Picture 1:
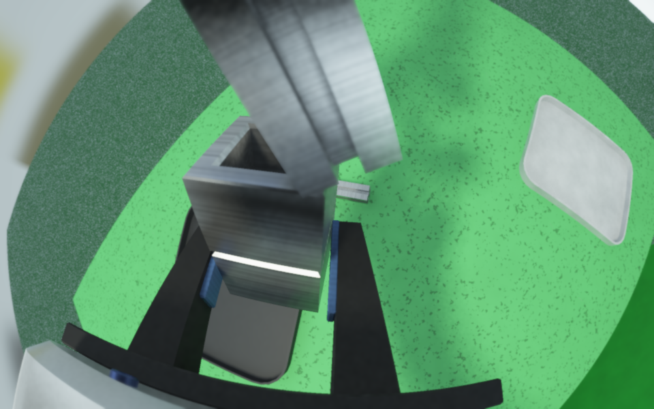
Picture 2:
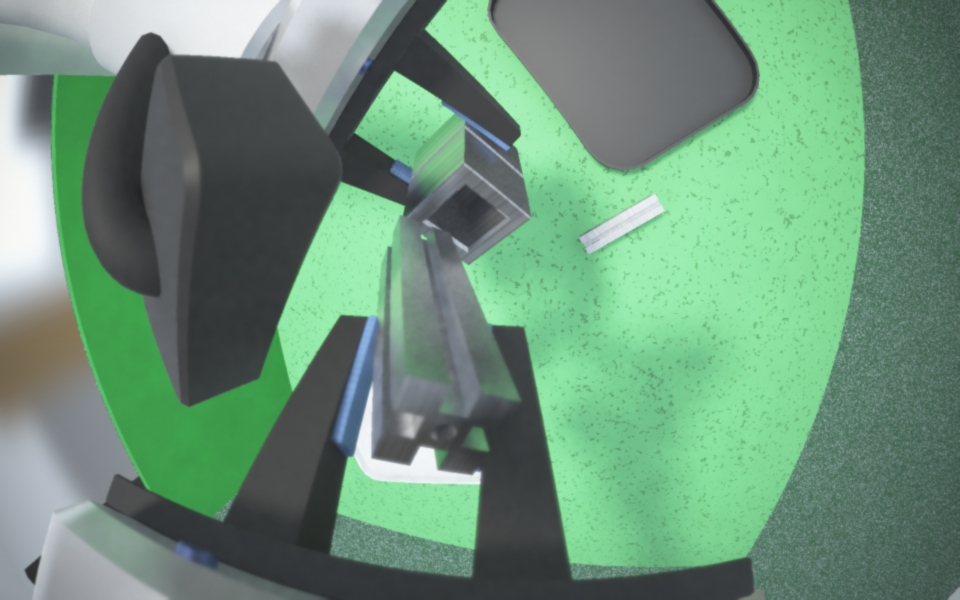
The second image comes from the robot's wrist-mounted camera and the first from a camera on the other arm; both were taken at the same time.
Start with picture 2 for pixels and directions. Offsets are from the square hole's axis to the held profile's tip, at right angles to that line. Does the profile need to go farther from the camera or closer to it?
Closer to the camera, by 7.6 mm.
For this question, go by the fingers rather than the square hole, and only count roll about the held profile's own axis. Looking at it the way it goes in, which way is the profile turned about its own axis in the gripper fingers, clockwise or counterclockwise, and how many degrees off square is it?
23° clockwise
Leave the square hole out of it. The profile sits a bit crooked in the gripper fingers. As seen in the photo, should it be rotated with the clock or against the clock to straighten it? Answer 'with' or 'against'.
against
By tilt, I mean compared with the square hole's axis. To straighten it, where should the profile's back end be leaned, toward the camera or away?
It should be leaned away from the camera.
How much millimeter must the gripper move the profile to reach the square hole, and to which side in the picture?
13.6 mm to the right
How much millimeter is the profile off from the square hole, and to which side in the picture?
13.6 mm to the left
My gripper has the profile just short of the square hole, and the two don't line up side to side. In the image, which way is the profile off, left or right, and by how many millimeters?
Left, 13.6 mm
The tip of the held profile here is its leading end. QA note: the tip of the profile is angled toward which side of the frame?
Left
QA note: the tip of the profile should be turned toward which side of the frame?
Right
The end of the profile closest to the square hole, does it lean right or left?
It leans left.
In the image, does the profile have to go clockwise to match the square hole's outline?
Yes.
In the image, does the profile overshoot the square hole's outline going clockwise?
No.
